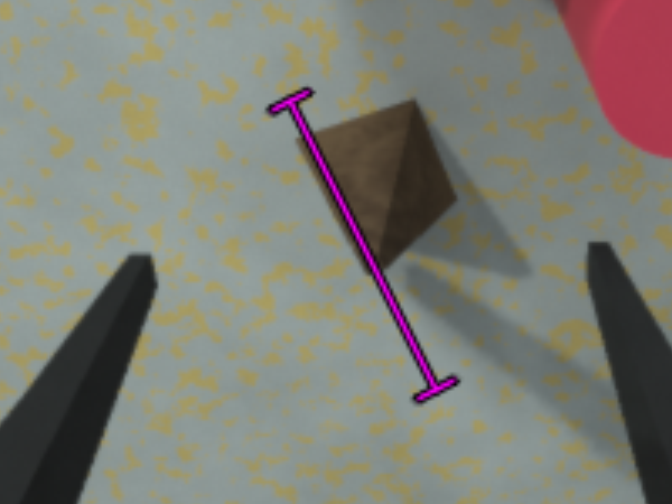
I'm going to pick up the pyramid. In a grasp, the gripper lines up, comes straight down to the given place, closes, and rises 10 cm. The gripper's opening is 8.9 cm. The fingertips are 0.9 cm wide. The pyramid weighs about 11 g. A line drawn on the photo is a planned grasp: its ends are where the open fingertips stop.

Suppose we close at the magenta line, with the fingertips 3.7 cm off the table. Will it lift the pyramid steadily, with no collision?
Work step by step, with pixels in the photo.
Open fingertips: (290, 101) and (436, 389)
Way in: clear.
The fingers overlap it by 0.4 cm from their tips.
Width at the pads: 0.6 cm
Once gripped, the pads press on it about 20° from head-on.
Weight: about 11 g
Center of mass: (376, 194), 0.0 cm horizontally from the middle of where it's gripped
The pads can hold that.
Answer: Yes
